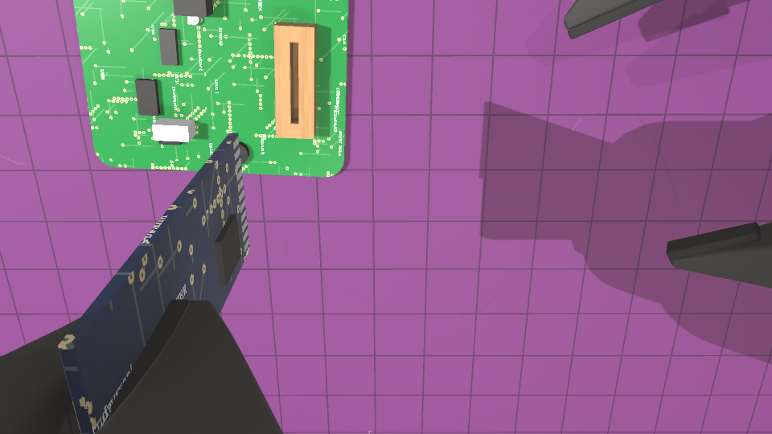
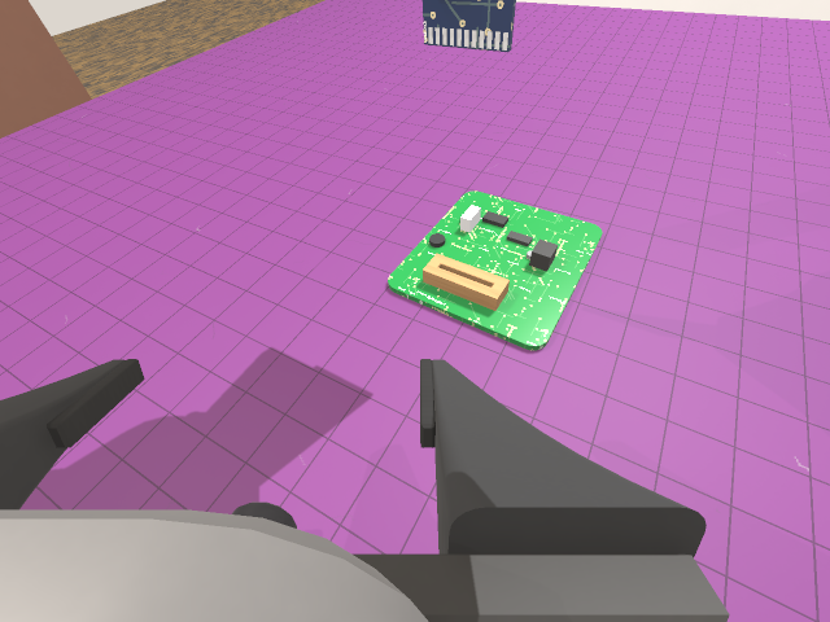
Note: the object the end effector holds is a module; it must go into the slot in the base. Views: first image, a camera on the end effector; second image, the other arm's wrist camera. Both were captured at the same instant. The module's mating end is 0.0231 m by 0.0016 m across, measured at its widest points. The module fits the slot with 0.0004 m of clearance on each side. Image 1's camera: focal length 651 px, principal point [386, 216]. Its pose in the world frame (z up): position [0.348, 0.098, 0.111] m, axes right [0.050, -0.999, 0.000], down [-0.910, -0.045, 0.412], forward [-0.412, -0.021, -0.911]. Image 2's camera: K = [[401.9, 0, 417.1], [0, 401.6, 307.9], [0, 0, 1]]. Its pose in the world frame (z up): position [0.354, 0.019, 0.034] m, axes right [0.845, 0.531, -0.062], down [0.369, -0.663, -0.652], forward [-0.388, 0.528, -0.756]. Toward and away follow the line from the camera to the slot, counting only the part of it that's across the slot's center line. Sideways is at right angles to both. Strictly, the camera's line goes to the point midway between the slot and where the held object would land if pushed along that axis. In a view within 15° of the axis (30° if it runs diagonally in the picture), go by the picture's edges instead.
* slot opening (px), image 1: [294, 84]
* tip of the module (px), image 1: [240, 193]
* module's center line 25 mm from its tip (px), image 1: [200, 259]
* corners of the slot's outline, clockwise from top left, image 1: [290, 42], [298, 43], [298, 123], [290, 123]
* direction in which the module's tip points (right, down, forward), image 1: [0.03, -0.43, 0.90]
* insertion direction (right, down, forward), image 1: [0.00, -0.41, 0.91]
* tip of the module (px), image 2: [466, 47]
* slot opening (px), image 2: [465, 274]
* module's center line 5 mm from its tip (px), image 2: [466, 23]
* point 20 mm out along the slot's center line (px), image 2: [466, 235]
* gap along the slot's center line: 79.0 mm
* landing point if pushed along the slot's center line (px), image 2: [460, 273]
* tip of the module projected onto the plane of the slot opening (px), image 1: [295, 91]

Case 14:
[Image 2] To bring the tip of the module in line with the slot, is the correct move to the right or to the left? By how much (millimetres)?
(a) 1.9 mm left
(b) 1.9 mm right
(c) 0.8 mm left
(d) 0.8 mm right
b

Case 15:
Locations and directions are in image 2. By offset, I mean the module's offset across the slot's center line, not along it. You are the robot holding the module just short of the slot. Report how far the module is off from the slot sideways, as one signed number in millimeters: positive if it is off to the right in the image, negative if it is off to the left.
-1.9 mm

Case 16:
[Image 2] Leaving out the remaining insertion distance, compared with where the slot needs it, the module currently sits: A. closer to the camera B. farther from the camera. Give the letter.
B

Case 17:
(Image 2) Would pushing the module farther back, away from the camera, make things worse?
Yes

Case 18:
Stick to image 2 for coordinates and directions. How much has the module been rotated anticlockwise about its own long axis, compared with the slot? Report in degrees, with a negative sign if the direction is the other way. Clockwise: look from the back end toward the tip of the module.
+3

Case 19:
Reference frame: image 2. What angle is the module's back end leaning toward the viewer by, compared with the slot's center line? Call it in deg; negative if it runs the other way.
-2

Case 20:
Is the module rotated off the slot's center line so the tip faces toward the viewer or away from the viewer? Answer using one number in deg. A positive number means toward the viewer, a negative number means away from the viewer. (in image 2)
+2

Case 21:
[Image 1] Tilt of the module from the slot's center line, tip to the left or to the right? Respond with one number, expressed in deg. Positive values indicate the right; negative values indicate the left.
+1
